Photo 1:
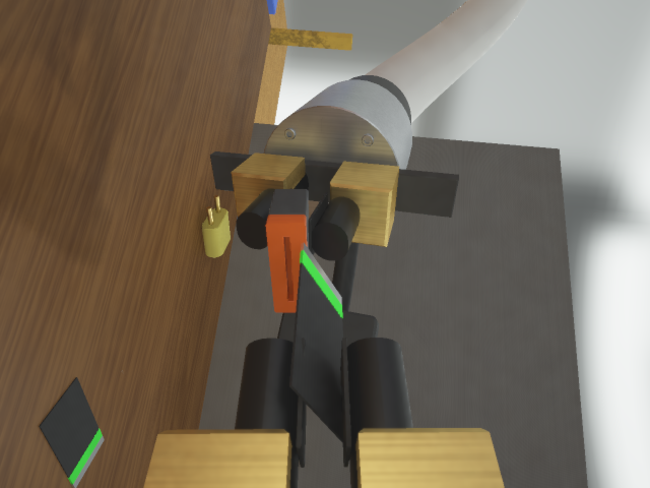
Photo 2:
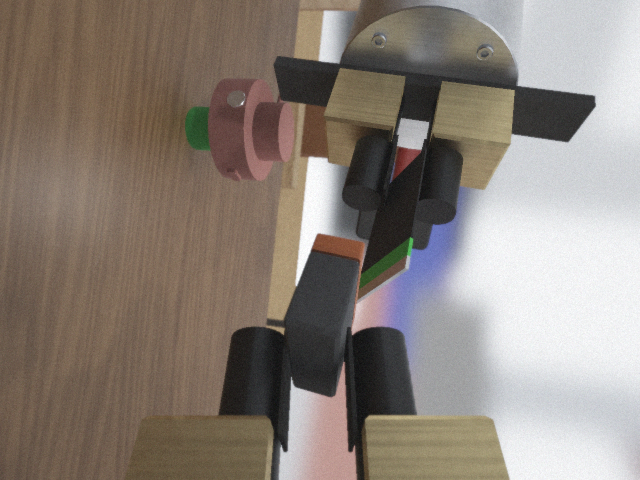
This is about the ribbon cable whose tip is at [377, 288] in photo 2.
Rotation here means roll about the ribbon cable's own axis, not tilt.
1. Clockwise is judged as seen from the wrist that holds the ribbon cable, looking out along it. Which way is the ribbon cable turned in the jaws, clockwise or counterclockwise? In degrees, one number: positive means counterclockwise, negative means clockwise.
28.6
